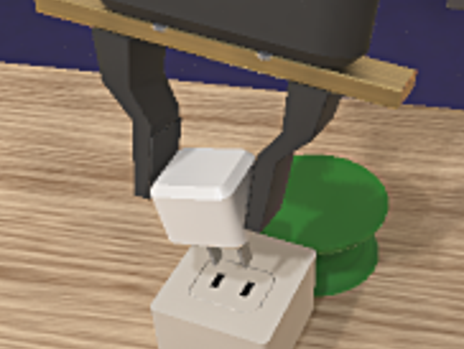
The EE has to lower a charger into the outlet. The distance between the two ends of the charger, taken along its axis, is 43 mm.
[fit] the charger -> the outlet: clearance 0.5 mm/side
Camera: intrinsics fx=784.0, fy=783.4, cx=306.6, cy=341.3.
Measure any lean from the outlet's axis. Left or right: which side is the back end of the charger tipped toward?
Left
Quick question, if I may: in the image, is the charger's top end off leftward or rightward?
It is off 12.1° leftward.
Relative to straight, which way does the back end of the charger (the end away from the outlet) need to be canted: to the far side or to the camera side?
Camera side
